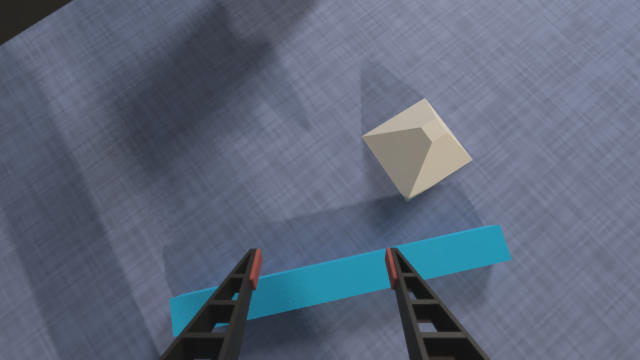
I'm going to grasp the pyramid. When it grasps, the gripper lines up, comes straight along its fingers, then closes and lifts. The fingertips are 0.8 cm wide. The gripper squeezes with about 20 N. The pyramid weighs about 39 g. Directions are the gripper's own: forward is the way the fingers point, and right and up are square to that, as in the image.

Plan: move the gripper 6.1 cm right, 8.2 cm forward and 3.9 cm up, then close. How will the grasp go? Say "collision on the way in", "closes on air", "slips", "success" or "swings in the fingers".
slips
